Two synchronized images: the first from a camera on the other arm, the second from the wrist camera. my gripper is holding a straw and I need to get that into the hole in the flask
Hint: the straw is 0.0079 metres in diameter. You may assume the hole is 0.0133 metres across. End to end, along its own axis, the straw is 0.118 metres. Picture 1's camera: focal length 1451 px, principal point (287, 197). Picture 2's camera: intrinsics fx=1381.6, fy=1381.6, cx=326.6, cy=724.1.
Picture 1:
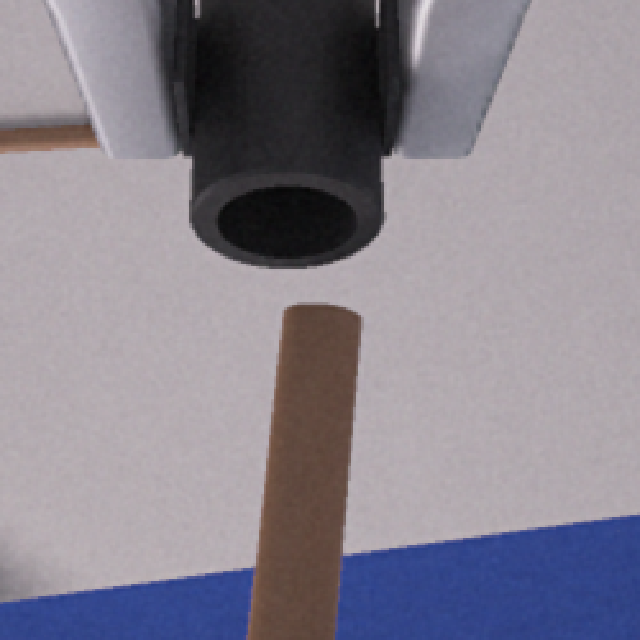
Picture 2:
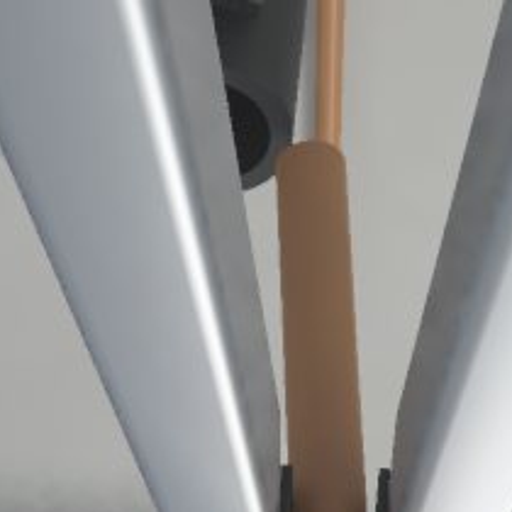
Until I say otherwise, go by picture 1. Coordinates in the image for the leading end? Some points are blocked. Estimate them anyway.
(322, 316)
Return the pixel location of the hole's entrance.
(287, 223)
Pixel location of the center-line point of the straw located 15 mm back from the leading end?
(308, 466)
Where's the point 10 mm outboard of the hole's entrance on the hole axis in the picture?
(287, 318)
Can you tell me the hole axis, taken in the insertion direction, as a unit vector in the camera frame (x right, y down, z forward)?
[0.00, -0.85, 0.53]
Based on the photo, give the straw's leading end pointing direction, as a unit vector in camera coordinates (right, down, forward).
[0.10, -0.91, 0.39]
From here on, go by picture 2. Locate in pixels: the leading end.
(310, 165)
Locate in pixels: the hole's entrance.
(211, 132)
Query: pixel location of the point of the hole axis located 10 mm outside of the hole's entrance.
(202, 196)
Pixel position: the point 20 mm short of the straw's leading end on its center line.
(318, 319)
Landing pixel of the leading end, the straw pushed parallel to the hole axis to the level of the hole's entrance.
(313, 139)
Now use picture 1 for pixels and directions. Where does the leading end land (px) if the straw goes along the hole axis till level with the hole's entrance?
(322, 279)
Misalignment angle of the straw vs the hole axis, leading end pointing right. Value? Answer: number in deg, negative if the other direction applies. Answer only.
+6
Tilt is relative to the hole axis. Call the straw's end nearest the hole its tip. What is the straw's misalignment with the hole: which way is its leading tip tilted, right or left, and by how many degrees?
Right, 6 degrees
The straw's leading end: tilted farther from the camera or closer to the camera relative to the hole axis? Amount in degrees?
9 degrees closer
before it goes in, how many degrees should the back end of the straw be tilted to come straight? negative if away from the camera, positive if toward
+9°
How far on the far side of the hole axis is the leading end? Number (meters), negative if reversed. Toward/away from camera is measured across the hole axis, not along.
+0.011
